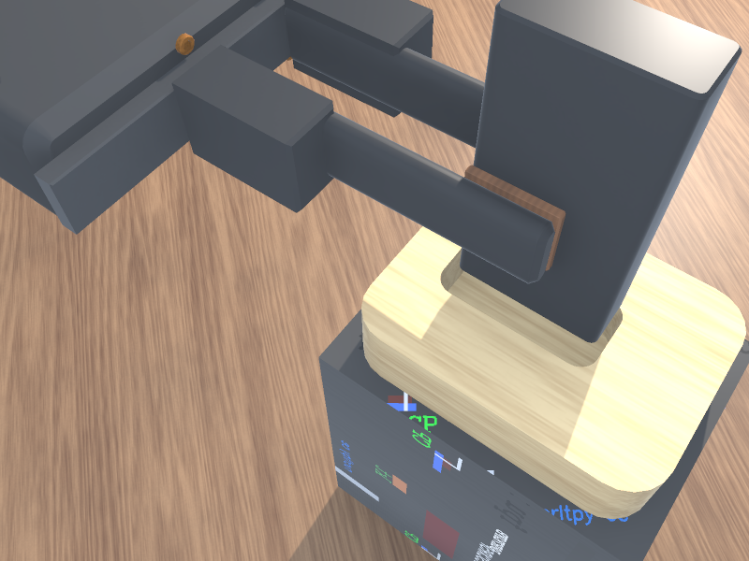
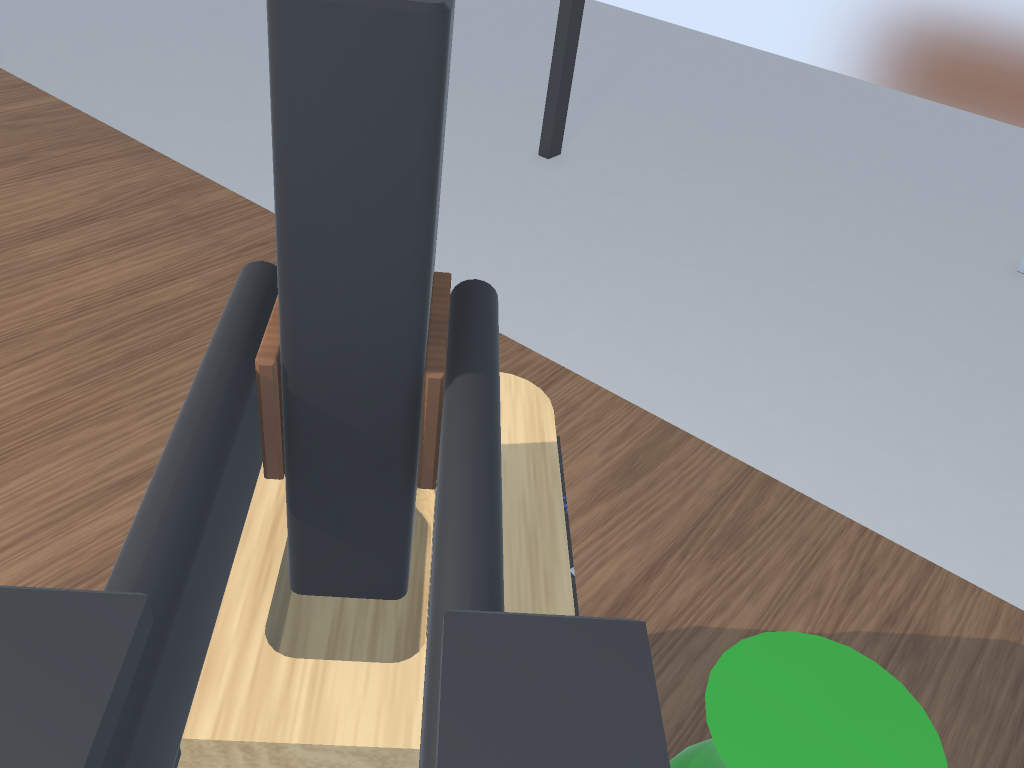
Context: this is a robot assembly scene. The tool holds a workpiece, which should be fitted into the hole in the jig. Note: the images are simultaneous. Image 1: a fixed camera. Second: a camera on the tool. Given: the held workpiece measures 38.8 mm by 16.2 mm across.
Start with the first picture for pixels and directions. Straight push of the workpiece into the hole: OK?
Yes. It's lined up and straight, so slide it straight in.
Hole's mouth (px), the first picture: (529, 296)
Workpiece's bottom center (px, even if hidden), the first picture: (538, 284)
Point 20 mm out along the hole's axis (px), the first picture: (542, 250)
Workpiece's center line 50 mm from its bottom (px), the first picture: (580, 144)
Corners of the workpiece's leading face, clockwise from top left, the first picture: (490, 230), (620, 301), (591, 343), (459, 267)
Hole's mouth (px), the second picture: (360, 540)
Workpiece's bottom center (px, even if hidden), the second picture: (362, 502)
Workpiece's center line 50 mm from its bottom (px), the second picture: (371, 205)
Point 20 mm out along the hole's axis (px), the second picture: (363, 443)
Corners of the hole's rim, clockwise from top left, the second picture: (310, 443), (438, 452), (425, 665), (258, 656)
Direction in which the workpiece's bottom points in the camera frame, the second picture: [-0.12, 0.80, 0.58]
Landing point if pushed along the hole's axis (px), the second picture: (361, 534)
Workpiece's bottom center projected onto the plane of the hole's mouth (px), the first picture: (534, 298)
